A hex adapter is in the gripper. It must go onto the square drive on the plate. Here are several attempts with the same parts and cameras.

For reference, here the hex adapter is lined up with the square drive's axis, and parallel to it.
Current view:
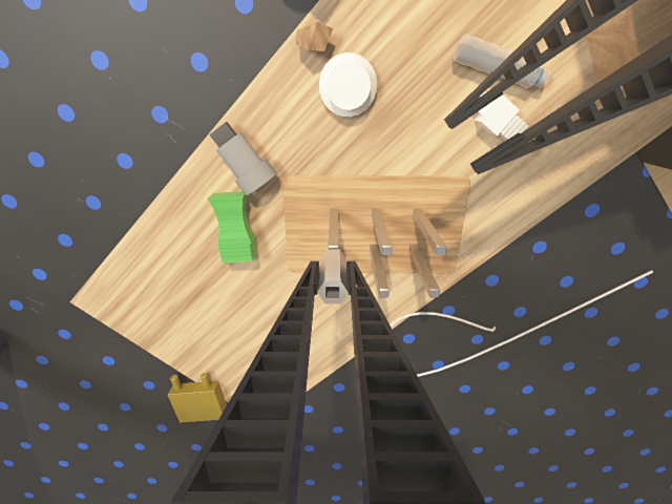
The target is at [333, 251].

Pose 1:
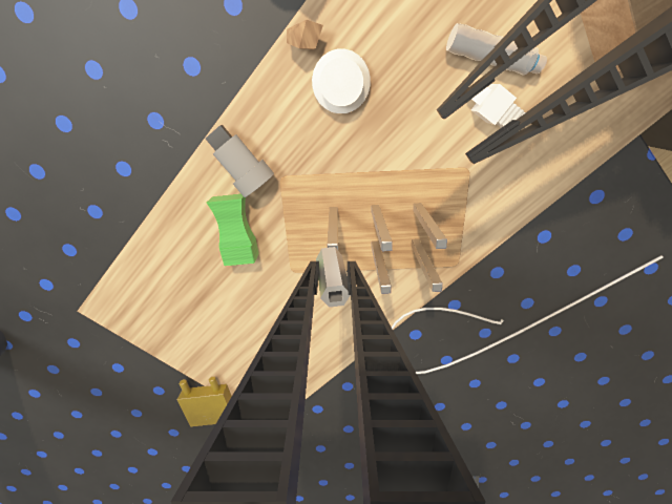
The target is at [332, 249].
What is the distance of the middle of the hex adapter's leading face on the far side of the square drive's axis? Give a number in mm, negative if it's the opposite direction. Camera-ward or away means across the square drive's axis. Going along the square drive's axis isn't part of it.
0

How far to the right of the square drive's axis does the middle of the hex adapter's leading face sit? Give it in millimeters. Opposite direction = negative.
-2

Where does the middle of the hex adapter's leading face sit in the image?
[329, 256]

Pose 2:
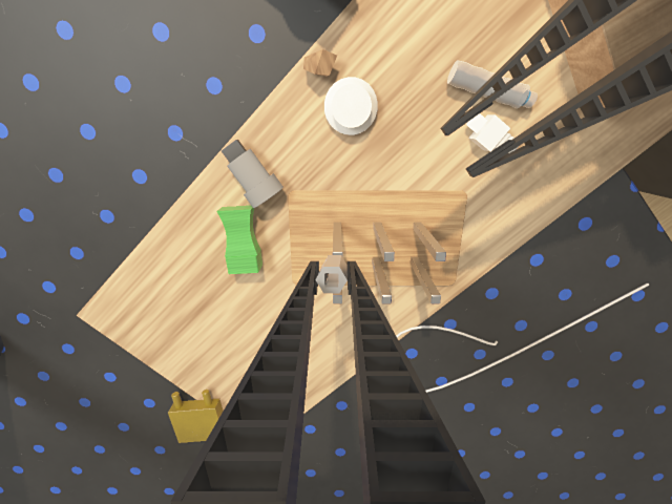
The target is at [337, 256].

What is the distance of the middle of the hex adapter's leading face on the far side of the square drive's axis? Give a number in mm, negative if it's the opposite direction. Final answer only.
-2

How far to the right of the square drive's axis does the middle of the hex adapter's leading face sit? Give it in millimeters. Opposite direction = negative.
-2

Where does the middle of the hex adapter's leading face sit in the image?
[334, 266]

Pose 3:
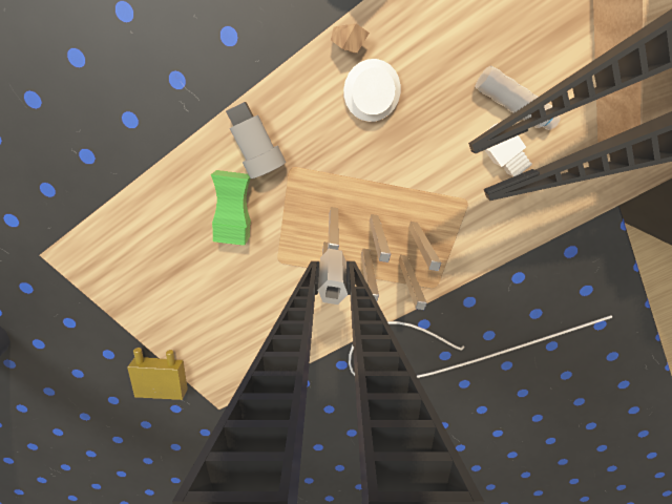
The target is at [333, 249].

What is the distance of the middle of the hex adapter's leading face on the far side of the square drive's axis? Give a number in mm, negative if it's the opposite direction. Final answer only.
0

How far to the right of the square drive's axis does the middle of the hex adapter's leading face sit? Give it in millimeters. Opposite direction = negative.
0

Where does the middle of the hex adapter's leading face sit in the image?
[333, 259]

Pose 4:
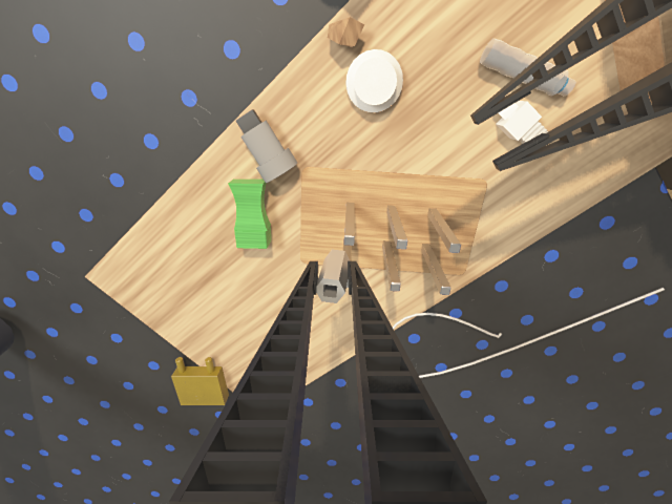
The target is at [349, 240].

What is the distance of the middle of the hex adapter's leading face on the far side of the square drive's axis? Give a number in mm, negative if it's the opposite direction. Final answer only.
+5

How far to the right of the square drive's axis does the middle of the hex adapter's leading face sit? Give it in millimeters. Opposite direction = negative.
-6

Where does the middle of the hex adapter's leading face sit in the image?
[337, 260]

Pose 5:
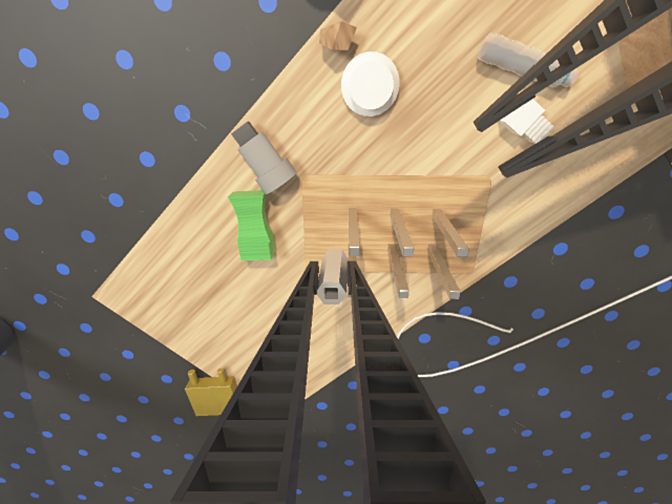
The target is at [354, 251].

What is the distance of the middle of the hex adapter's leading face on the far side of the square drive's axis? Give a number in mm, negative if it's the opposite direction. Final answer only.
-1

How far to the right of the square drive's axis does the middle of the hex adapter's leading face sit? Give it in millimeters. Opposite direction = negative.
-11

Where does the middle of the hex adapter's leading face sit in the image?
[335, 258]

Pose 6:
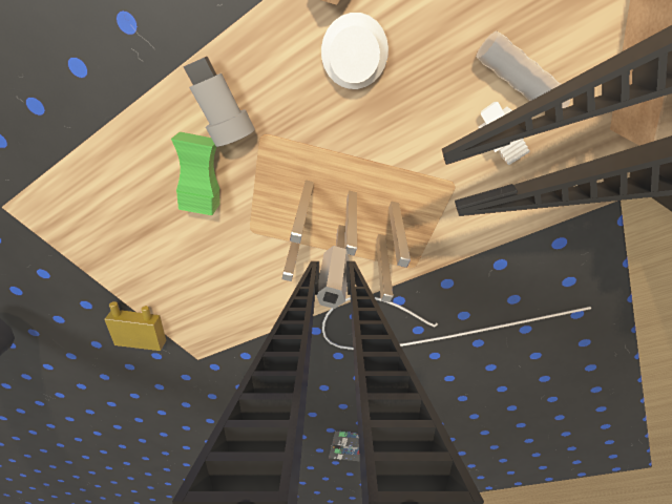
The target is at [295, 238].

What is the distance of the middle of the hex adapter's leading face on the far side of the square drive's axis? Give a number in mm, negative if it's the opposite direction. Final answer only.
+5

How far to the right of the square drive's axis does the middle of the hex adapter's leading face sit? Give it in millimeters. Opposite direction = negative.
+25

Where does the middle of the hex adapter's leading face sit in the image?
[336, 255]

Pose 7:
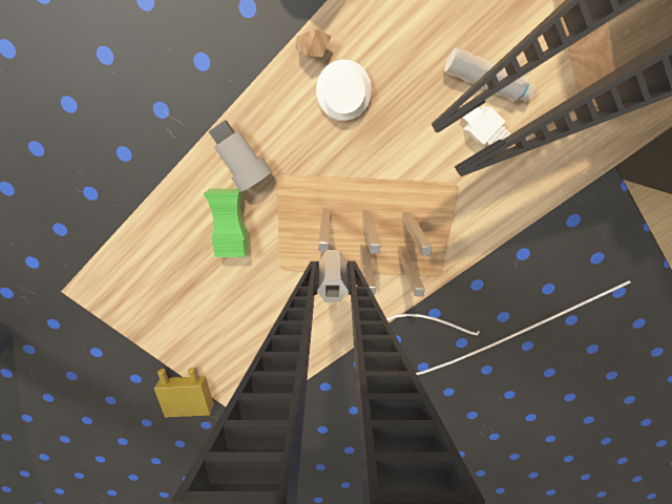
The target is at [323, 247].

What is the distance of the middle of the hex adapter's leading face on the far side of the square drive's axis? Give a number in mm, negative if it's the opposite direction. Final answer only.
-1

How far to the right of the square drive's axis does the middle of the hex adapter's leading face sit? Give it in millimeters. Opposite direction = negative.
+6

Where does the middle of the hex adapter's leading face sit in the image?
[333, 260]
